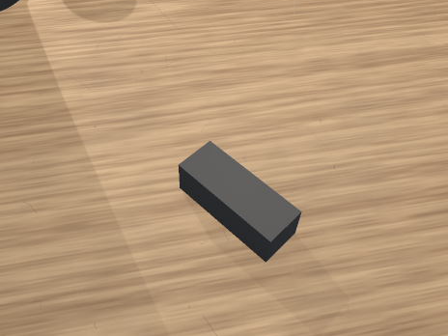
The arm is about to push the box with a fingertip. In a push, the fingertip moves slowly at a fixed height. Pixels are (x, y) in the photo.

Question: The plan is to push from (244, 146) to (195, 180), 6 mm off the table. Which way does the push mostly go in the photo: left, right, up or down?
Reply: left

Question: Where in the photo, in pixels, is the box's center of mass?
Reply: (236, 199)

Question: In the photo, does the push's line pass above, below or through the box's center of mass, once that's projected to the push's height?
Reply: Above it

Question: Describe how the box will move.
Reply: It slides, and turns counterclockwise by about 30° (seen from above).
